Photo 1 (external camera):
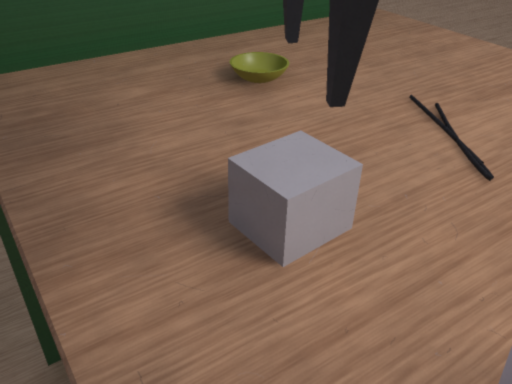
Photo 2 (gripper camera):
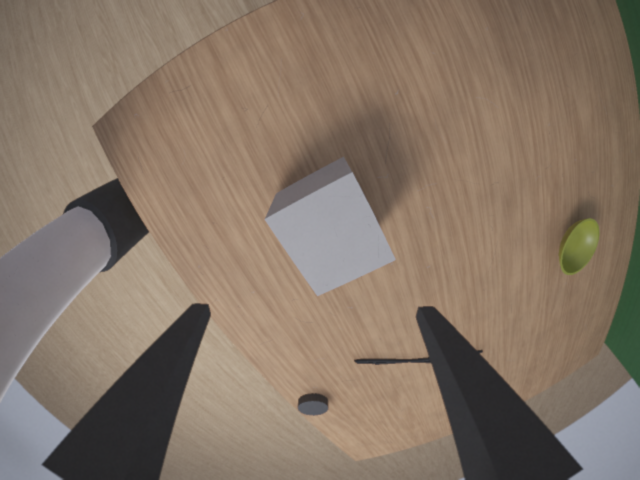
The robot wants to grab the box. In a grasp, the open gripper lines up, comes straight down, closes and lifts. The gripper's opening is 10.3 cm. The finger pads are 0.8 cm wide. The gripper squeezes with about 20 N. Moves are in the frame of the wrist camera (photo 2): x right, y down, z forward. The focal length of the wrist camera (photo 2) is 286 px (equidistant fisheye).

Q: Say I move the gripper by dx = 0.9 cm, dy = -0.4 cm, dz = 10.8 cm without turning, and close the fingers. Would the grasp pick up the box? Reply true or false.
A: false

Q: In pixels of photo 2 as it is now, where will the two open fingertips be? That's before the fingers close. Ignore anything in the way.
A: (266, 275) and (386, 276)

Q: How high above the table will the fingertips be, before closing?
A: 3.8 cm
